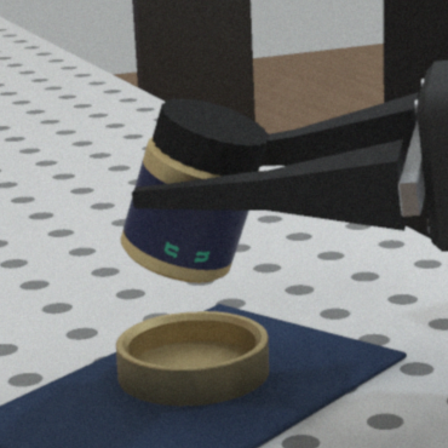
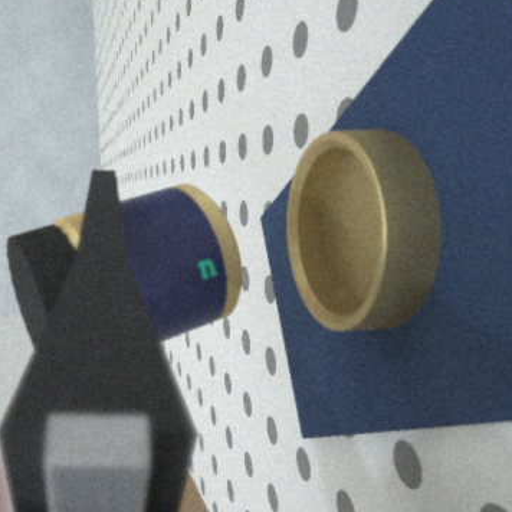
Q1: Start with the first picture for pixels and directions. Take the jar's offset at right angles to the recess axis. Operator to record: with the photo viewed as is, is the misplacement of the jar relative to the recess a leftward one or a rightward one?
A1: Leftward
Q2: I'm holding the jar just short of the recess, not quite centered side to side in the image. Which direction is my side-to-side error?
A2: Leftward.
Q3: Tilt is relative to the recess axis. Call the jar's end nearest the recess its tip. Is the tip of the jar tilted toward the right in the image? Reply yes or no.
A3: no
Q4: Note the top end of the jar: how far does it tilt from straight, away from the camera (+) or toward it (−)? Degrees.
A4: -6°
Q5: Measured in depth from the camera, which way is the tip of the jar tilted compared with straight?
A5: Away from the camera
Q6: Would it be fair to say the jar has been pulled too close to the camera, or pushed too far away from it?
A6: pulled
